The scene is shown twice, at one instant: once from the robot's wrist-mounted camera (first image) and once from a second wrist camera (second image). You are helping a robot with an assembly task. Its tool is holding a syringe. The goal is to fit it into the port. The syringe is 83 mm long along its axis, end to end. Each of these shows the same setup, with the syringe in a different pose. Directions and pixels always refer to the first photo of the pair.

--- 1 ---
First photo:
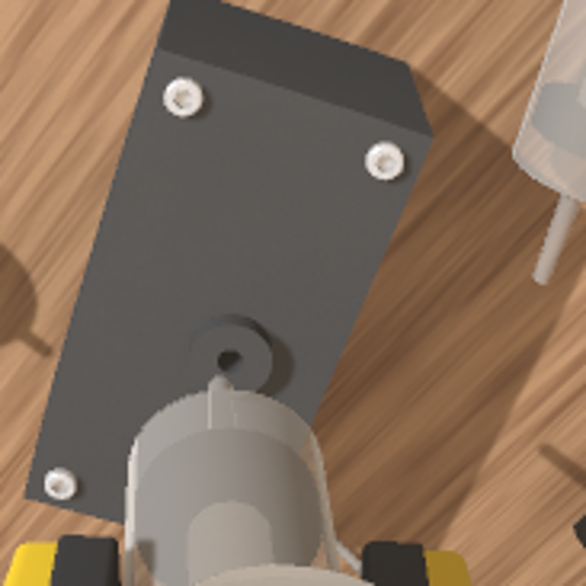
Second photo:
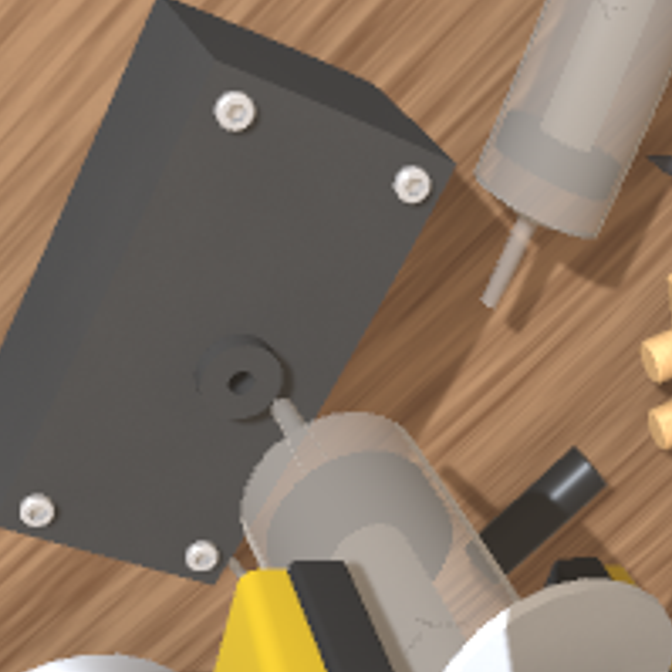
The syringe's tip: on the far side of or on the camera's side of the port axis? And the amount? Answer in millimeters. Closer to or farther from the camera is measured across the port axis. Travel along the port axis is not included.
8.2 mm to the camera's side
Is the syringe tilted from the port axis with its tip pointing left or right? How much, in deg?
3° left
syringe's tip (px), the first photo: (220, 385)
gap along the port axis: 20.1 mm

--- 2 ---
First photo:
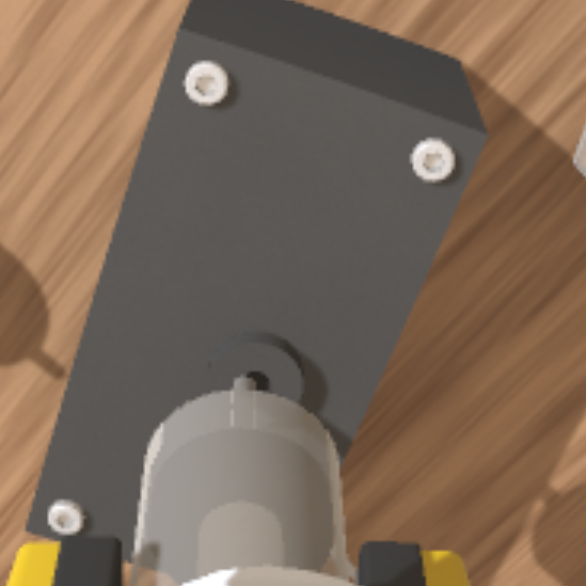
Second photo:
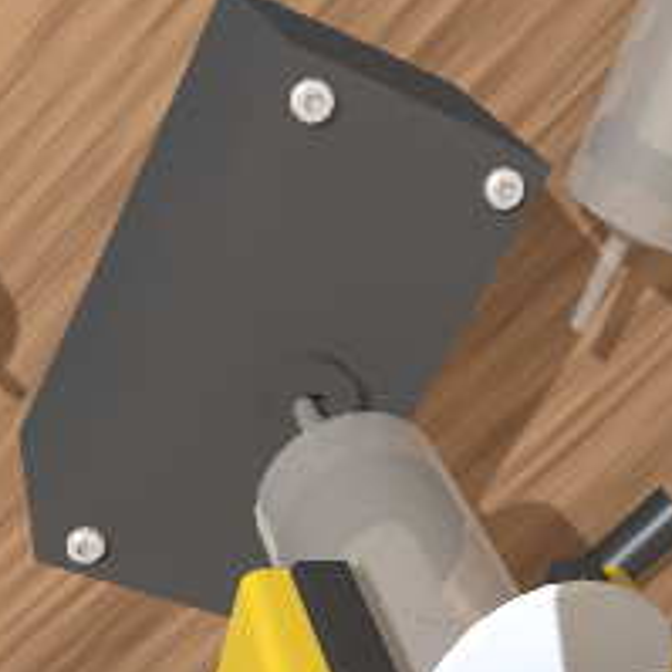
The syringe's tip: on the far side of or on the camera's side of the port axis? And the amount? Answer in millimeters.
0.2 mm to the far side
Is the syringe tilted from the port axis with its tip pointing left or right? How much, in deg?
2° left
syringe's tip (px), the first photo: (243, 385)
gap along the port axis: 0.2 mm

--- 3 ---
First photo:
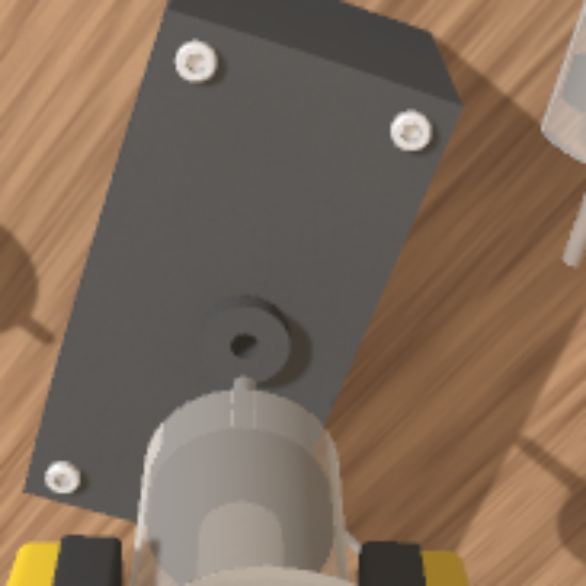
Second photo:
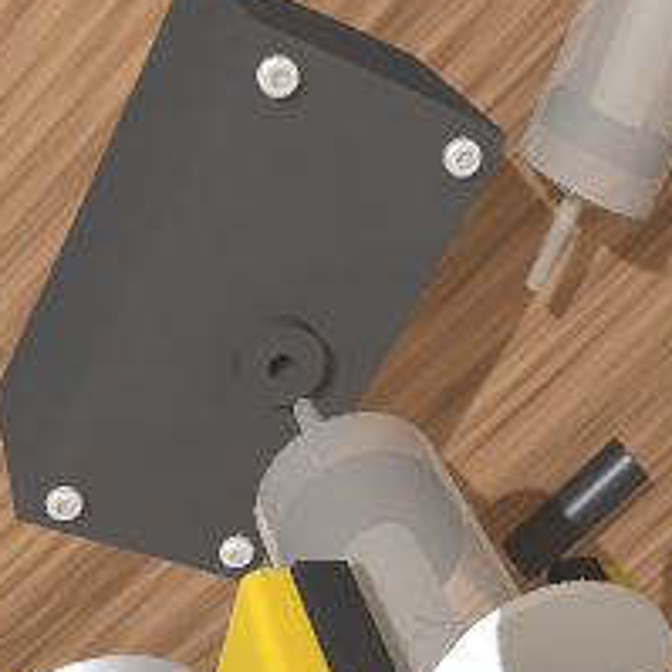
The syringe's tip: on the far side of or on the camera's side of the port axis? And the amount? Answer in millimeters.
0.0 mm
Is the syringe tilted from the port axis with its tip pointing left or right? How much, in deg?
0°
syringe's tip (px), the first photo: (243, 385)
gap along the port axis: 10.6 mm

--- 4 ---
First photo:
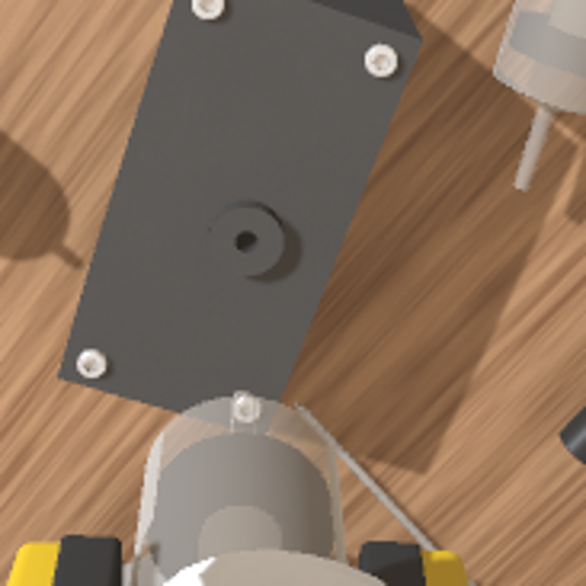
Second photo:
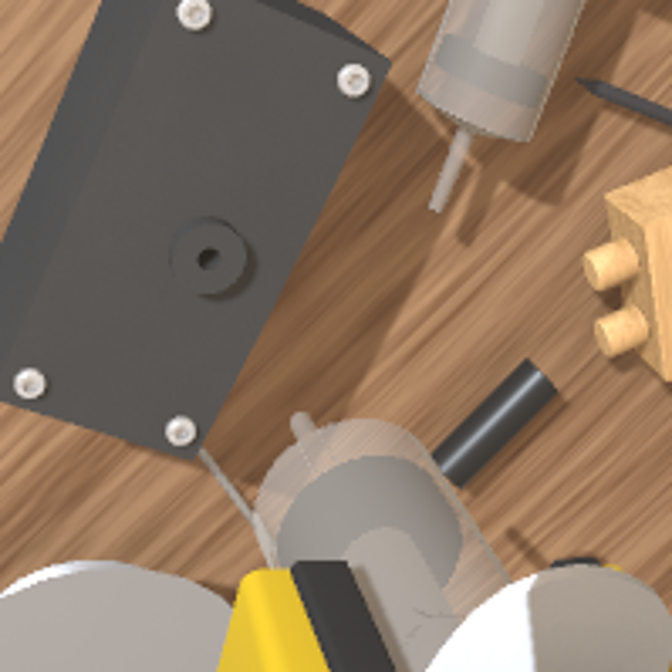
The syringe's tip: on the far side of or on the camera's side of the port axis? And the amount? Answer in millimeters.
1.2 mm to the far side
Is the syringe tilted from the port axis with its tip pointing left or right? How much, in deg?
0°
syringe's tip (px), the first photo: (243, 399)
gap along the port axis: 52.5 mm
